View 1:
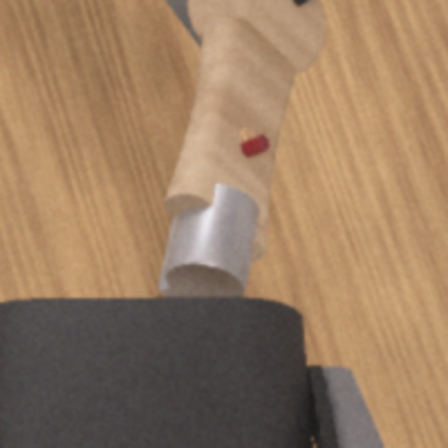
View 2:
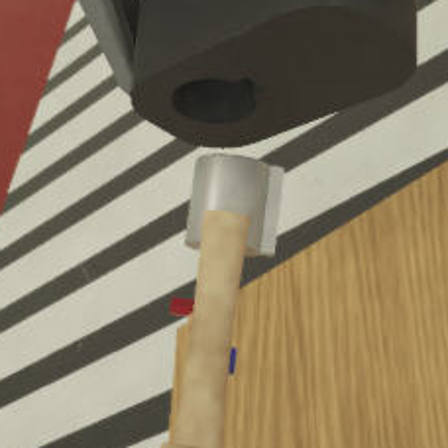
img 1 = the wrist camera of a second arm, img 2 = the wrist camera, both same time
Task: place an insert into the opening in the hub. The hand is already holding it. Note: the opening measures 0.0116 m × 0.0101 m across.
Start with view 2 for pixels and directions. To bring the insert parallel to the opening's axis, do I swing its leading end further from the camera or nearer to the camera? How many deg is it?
Further, 14°
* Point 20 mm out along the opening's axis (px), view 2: [202, 257]

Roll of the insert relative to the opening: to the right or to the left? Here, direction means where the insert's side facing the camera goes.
Right

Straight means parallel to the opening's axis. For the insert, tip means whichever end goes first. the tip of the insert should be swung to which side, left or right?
left
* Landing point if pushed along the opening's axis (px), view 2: [236, 117]
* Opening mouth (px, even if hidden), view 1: [208, 327]
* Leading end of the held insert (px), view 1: [204, 285]
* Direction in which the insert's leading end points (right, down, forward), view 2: [0.13, -0.98, 0.13]
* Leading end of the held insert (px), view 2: [233, 163]
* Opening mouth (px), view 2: [213, 102]
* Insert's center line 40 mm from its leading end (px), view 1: [257, 14]
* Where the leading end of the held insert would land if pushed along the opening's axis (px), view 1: [206, 340]

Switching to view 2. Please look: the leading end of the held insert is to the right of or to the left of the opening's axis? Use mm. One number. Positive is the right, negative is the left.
2.9
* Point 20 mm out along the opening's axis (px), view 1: [201, 155]

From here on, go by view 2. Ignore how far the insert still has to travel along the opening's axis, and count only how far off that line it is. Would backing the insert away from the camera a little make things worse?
Yes

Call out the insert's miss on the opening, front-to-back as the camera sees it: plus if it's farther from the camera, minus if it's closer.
+3.1 mm
